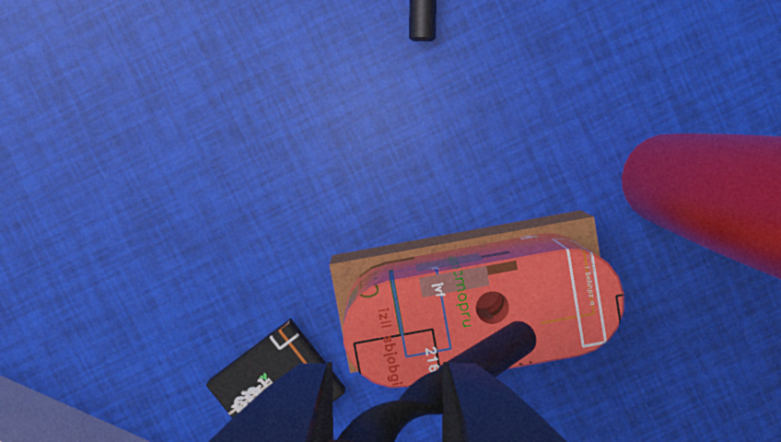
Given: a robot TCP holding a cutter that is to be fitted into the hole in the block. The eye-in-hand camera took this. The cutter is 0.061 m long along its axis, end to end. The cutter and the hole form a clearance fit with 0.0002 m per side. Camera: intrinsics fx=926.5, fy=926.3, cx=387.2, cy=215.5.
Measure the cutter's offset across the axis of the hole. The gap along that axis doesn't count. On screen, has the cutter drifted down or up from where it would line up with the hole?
Down

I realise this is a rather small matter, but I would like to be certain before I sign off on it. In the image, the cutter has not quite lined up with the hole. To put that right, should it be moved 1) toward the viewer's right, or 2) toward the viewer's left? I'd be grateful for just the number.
2

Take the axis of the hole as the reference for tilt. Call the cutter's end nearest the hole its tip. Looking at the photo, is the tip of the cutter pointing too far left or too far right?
It's pointing too far right.

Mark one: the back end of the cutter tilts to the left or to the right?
left

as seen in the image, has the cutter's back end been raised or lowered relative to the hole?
it's been lowered.

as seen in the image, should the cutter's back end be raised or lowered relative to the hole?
it should be raised.

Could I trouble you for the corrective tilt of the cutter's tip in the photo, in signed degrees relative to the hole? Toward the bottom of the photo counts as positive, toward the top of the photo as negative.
+3°
